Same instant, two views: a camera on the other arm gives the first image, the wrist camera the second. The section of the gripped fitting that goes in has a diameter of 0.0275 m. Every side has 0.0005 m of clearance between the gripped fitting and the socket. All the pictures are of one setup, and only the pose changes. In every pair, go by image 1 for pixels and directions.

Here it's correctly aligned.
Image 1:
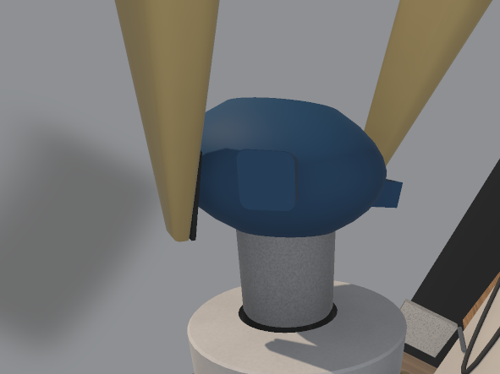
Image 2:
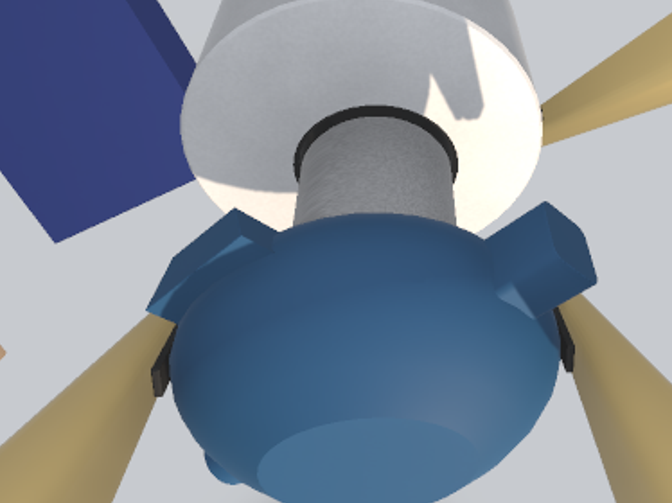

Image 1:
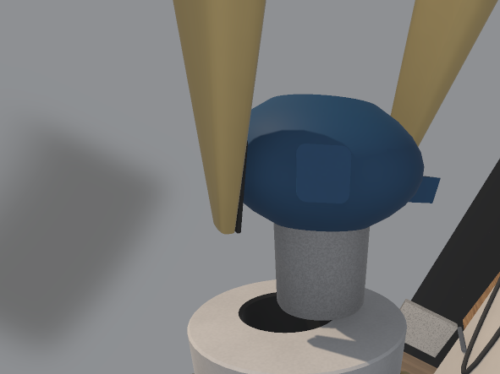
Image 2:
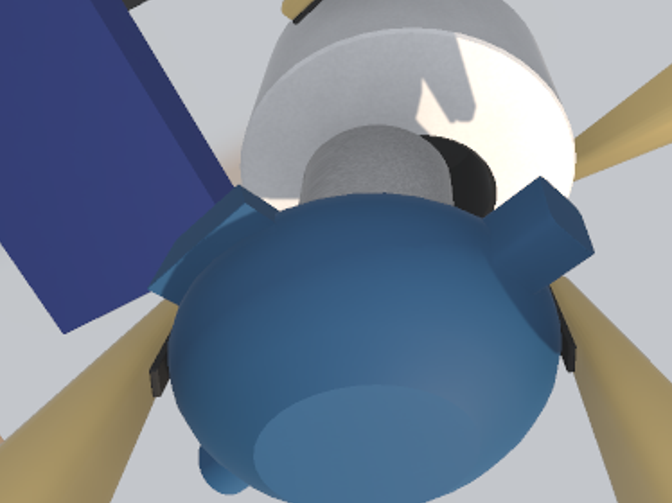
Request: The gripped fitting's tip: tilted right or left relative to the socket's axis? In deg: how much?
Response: 0°
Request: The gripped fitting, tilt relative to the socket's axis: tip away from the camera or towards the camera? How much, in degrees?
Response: 0°
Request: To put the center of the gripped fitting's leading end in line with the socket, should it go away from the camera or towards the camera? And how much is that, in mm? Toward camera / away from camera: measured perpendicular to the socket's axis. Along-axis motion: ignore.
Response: Towards, 1 mm
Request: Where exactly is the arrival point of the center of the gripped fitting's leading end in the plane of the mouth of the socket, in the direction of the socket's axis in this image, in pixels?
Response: [320, 307]

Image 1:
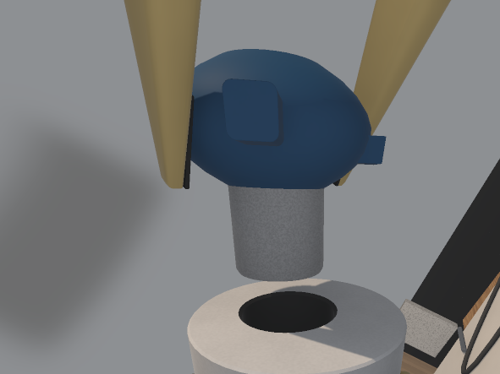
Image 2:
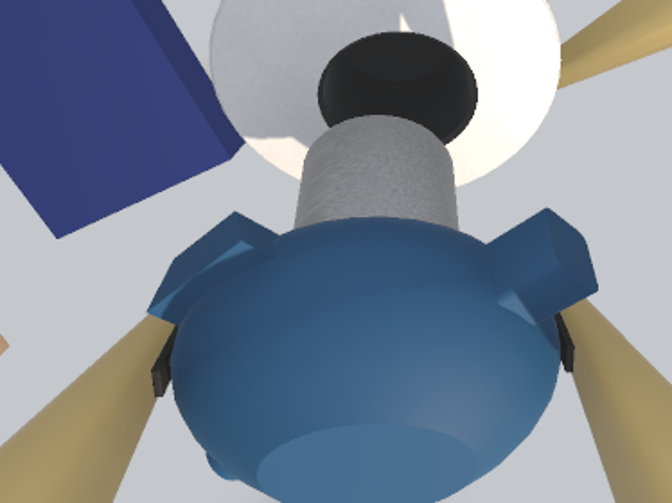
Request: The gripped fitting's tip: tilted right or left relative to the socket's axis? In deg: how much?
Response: 0°
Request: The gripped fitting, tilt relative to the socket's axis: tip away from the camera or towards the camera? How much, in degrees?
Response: Towards, 1°
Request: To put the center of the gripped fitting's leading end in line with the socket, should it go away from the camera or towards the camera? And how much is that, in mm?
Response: Towards, 9 mm
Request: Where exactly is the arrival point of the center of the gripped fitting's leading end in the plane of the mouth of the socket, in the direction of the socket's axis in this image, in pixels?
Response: [282, 298]

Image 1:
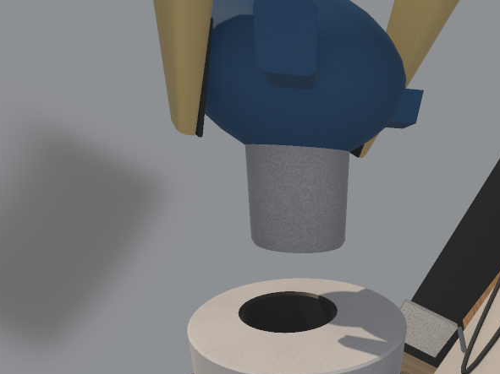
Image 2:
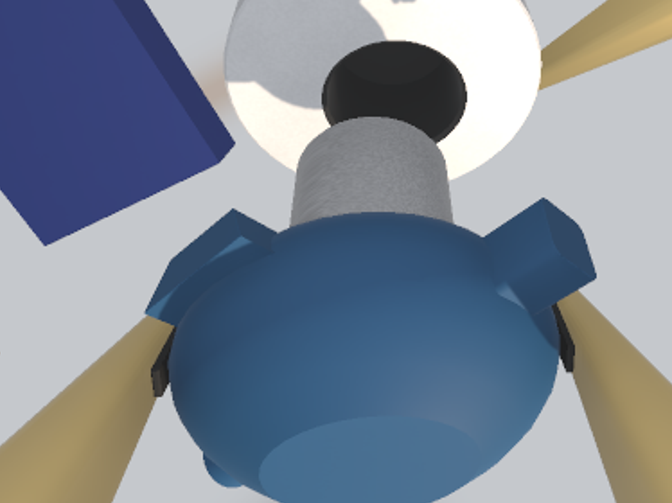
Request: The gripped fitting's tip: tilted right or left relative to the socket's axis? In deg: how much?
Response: 0°
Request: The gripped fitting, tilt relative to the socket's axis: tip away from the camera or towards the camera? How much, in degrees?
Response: 0°
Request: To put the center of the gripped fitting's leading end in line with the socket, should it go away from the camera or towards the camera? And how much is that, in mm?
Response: Towards, 3 mm
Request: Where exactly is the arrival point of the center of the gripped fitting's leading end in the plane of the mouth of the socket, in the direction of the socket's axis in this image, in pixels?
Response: [299, 304]
